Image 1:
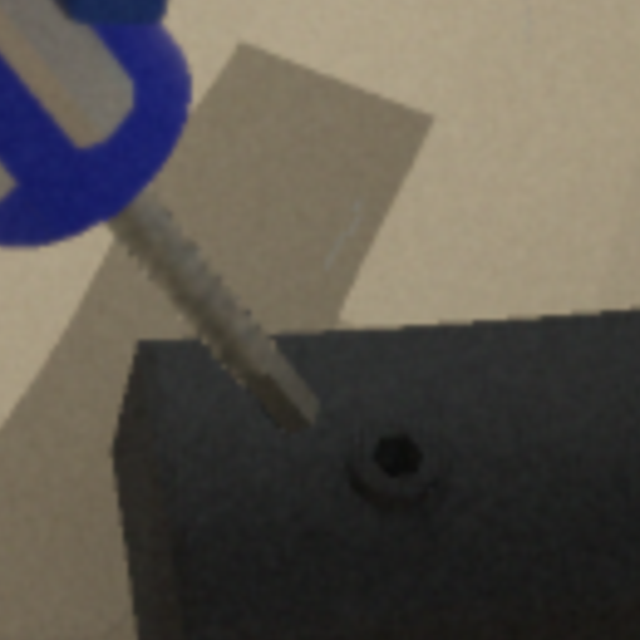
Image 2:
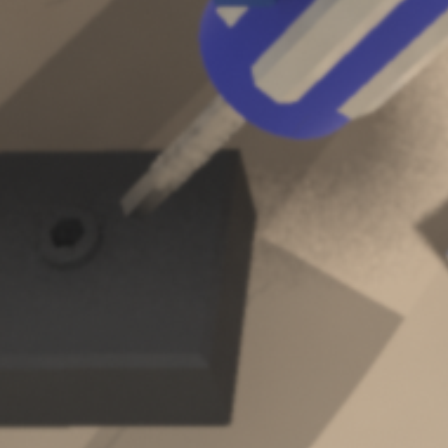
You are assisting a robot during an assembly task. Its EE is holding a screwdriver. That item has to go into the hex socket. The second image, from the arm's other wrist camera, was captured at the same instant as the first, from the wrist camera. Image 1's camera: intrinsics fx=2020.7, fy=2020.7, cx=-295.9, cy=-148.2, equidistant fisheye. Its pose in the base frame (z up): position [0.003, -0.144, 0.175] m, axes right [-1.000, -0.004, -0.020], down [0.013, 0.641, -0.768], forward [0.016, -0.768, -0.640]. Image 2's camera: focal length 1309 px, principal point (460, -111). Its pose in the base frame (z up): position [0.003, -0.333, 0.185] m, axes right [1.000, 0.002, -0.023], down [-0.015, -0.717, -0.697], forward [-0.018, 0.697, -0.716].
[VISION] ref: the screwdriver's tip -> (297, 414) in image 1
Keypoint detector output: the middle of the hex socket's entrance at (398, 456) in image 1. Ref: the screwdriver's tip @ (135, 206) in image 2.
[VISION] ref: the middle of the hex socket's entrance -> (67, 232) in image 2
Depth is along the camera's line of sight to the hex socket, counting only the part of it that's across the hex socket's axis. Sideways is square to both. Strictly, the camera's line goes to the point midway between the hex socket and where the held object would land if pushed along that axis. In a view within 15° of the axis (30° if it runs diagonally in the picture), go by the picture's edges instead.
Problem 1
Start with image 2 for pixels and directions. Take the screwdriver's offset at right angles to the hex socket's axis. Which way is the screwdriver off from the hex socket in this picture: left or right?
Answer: right

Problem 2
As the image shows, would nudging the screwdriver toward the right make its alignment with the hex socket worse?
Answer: Yes

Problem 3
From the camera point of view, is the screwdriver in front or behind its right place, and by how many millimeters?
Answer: In front, 5.9 mm

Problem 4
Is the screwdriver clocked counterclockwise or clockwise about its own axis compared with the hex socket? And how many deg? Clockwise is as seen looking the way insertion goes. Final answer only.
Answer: 0°

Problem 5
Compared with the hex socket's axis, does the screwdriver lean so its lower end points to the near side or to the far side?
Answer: Far side

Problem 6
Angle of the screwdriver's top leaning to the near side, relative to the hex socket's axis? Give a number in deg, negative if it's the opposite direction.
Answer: 21

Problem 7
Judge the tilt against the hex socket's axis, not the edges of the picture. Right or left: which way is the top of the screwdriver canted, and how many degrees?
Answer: Right, 28 degrees

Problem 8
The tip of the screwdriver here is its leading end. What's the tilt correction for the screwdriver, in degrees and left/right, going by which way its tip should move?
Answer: 28° right
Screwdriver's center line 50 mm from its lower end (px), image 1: (21, 77)
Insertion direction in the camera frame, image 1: [0.02, 0.77, 0.64]
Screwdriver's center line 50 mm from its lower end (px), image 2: (311, 26)
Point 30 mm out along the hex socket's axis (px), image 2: (8, 107)
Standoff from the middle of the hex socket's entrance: 7.5 mm
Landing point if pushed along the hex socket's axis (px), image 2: (146, 234)
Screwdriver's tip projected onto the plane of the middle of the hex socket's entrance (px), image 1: (281, 460)
